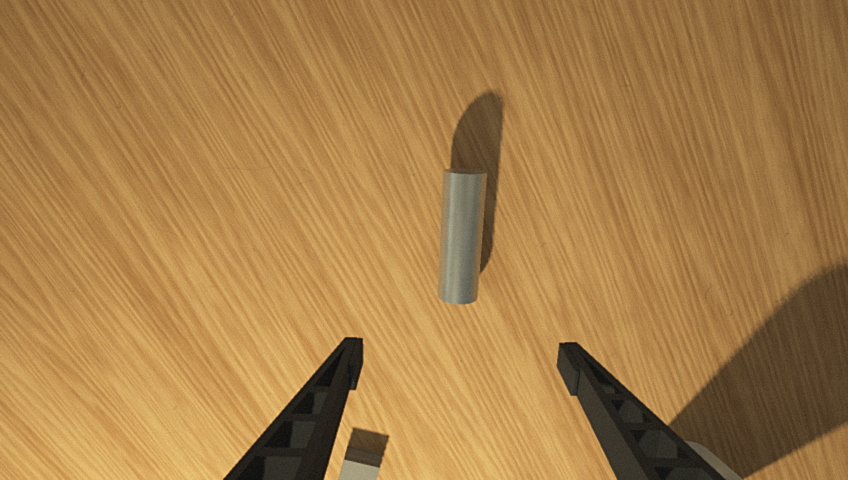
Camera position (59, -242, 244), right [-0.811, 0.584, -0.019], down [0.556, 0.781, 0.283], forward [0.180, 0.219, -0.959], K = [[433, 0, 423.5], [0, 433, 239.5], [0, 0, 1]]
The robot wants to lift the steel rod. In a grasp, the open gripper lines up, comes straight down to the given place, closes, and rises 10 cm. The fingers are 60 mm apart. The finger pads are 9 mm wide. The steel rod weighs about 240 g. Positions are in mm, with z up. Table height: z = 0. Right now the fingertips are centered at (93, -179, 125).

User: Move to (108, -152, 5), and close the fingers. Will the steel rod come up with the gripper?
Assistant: Yes.

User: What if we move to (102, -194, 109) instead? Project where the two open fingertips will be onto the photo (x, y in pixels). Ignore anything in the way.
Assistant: (323, 305) and (499, 309)

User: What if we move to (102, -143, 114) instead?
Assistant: (409, 420) and (578, 424)
